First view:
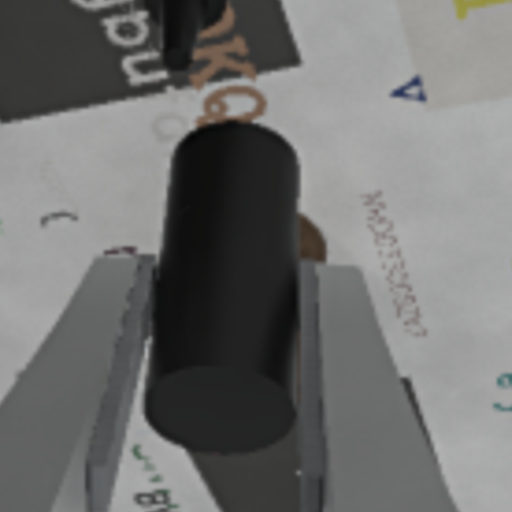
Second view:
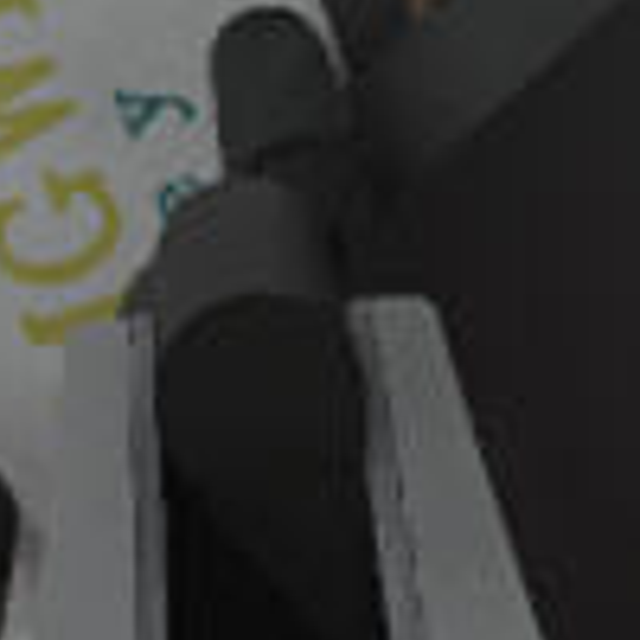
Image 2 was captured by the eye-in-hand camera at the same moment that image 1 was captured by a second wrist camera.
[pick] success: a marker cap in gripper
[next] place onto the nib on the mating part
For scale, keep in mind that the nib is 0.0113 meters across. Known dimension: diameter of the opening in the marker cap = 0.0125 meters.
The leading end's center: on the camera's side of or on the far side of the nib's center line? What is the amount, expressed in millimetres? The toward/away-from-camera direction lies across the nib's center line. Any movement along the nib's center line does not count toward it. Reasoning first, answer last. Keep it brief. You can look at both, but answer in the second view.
The second view: leading end at (242, 262), nib at (325, 287)
The first view: leading end at (235, 165), nib at (177, 60)
Let g be the gap along the axis, d the offset away from the second view's camera, and s the offset to the right in the second view
s ≈ -6.4 mm
In the second view it looks -3.6 mm out along the axis: 0.29 g + 0.95 d + 0.05 s = -3.6
In the first view it looks 10.8 mm out along the axis: 0.65 g - 0.73 d + 0.18 s = 10.8
Solving: g = 10.8 mm, d = -6.8 mm
Final answer: 6.8 mm to the camera's side
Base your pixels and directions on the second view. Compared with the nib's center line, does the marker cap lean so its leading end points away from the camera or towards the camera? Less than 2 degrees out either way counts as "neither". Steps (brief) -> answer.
Leading end at (242, 262)
30 mm back along its center line: (258, 386)
If it were straight, that would be at (258, 386)
The difference has a component of 0.0 px away from the camera
At about 14.27 px/mm, that's 0.0 / 14.27 = 0.0 mm
Its rear end leans asin(0.0 / 30) = 0° that way
Final answer: neither
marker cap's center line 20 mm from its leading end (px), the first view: (225, 308)
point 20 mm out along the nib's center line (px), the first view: (162, 187)
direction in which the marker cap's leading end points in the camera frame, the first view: [0.05, -0.68, 0.73]
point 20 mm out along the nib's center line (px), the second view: (344, 362)
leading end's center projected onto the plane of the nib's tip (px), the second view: (237, 228)
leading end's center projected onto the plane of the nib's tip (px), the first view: (239, 100)
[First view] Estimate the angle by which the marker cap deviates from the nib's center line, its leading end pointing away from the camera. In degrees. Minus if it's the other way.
0
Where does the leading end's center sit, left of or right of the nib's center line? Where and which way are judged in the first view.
right
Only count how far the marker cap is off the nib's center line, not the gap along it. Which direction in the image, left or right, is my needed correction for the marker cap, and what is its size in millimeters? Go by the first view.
Left, 7.6 mm
